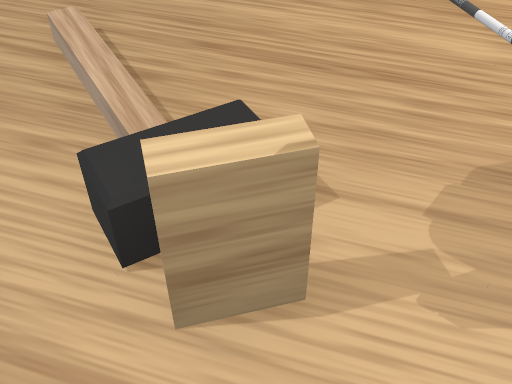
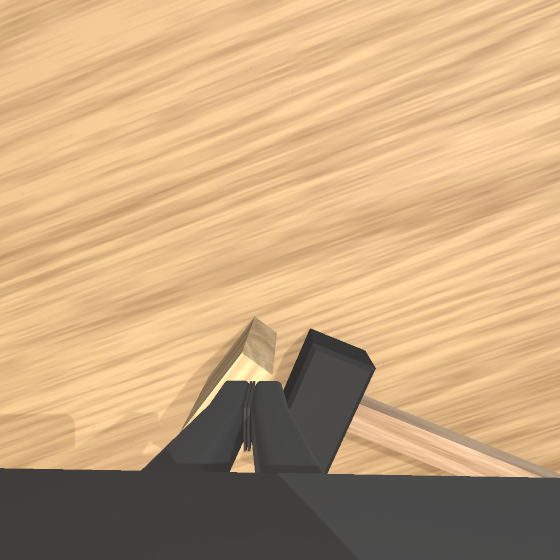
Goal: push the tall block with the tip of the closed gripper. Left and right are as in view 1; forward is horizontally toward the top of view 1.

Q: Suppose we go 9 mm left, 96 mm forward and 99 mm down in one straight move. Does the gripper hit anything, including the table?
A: No
